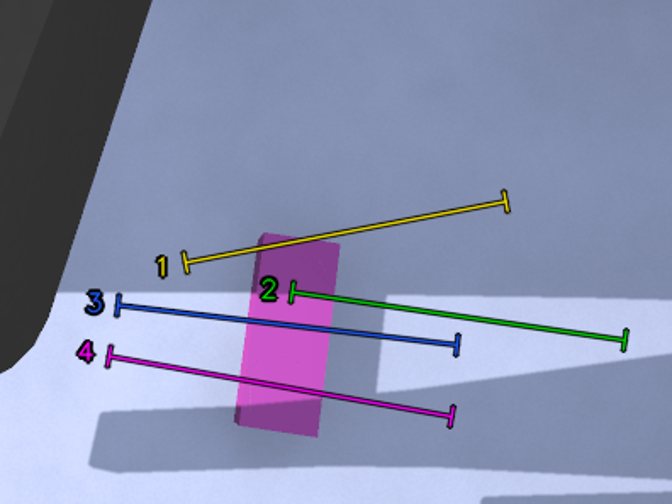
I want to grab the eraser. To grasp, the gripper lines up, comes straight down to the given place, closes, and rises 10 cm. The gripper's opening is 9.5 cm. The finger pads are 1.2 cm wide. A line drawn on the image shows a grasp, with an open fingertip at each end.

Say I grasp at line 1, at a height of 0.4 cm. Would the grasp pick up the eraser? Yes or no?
No
